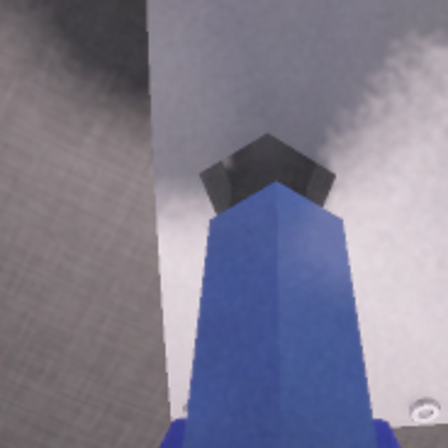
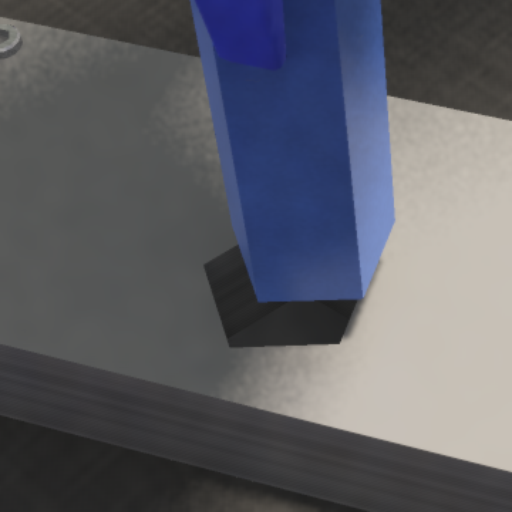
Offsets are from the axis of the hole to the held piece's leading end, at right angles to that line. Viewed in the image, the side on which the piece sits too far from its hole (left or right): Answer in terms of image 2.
Right
